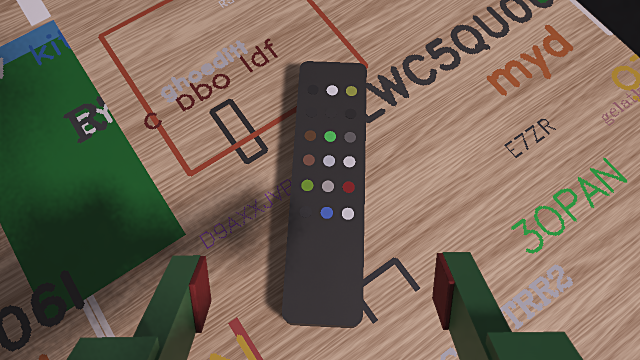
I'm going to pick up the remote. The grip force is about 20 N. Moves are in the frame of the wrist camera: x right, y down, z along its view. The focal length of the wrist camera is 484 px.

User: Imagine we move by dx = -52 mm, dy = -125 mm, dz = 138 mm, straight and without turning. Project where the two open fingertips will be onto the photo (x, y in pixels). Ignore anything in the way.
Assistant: (176, 33) and (298, 31)

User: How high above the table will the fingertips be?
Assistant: 32 mm

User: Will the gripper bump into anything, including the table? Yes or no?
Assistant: No
